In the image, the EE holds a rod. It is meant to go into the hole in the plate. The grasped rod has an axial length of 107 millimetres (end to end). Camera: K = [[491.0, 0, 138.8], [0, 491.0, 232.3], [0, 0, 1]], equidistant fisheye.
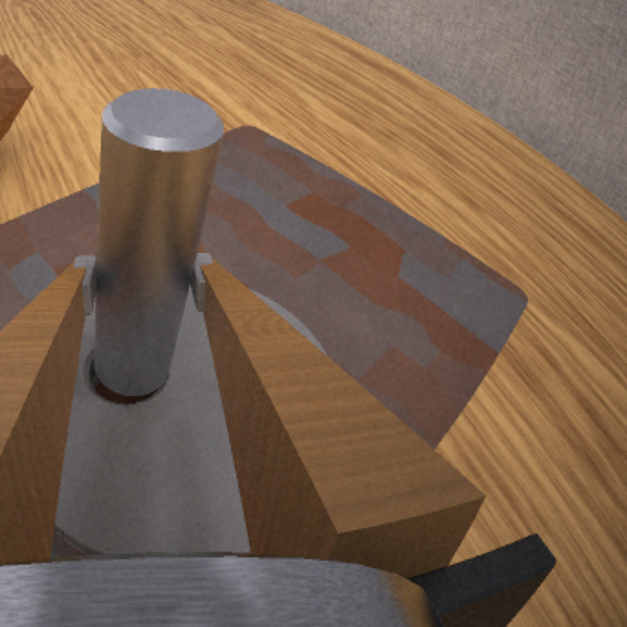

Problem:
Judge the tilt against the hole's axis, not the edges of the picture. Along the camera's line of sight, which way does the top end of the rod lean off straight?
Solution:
Toward the camera
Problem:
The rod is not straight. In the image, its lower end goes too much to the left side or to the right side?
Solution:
left
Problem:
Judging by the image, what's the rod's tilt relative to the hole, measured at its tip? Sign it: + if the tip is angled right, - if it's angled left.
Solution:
-6°
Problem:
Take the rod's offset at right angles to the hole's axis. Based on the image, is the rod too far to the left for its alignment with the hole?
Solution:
No
